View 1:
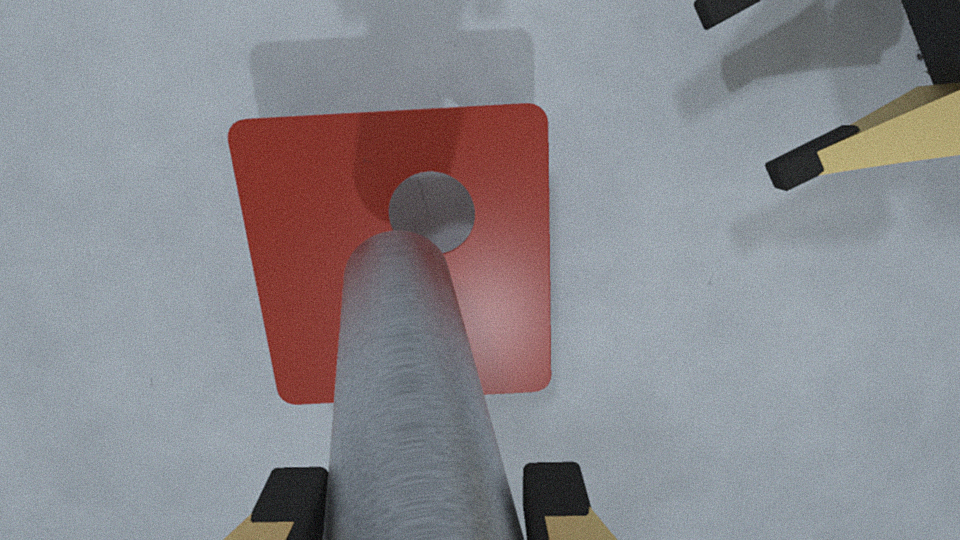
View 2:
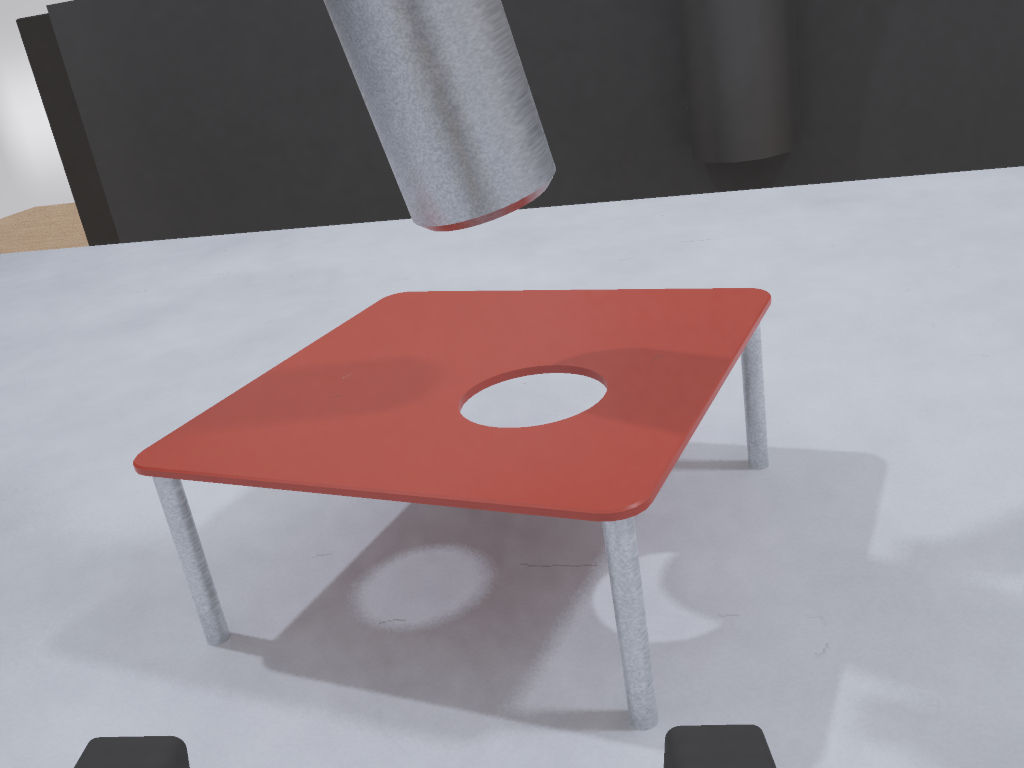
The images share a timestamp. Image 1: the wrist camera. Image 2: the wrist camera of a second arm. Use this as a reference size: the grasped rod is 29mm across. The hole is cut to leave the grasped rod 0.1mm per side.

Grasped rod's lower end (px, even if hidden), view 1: [396, 275]
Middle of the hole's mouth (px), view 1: [431, 214]
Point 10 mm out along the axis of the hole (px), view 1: [429, 222]
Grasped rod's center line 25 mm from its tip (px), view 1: [401, 322]
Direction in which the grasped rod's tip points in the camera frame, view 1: [-0.17, -0.44, 0.88]
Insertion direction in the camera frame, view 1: [-0.02, -0.33, 0.94]
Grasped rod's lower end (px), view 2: [486, 202]
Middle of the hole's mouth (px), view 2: [532, 394]
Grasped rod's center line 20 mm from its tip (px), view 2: [450, 101]
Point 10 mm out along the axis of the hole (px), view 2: [524, 346]
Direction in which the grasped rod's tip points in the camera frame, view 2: [0.32, 0.84, 0.43]
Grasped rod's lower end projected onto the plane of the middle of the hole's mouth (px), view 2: [515, 376]
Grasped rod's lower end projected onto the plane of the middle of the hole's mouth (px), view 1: [409, 237]
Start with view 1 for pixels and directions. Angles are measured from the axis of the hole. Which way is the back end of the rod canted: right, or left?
It's canted right.
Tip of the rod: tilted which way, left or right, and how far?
11° to the left
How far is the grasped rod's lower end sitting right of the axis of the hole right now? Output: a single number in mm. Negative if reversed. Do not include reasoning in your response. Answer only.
-5.1
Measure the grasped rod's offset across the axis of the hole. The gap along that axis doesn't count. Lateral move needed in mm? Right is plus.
5.1 mm
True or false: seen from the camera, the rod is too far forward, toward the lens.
False
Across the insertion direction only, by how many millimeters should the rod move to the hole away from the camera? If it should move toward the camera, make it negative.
-9.8 mm
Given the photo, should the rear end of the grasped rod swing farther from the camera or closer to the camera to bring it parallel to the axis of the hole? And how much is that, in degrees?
4 degrees closer
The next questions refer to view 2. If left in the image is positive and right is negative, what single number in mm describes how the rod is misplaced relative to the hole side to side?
+2.7 mm
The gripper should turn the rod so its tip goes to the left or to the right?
So the tip goes to the left.
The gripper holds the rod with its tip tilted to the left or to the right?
The tip is tilted to the right.
